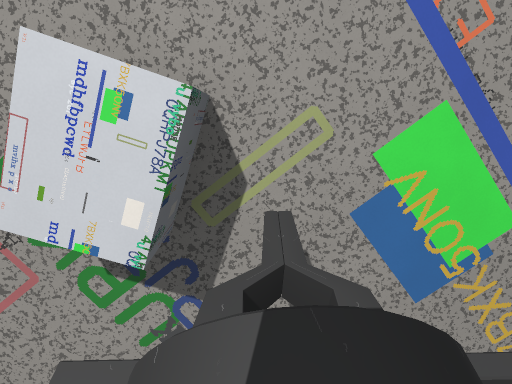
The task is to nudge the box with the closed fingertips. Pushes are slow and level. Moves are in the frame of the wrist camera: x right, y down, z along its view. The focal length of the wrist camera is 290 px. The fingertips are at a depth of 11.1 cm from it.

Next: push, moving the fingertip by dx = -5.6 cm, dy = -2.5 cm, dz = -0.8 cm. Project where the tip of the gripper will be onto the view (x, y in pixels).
[121, 160]

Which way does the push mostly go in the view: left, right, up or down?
left

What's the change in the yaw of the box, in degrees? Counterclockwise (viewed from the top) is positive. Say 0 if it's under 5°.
0

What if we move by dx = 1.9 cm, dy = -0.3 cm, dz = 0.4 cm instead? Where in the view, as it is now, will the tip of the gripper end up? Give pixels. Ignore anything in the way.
[322, 218]

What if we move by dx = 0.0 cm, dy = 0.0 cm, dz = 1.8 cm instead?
[273, 223]

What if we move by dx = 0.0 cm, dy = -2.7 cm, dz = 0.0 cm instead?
[276, 158]

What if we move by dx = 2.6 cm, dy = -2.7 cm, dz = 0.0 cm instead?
[344, 156]
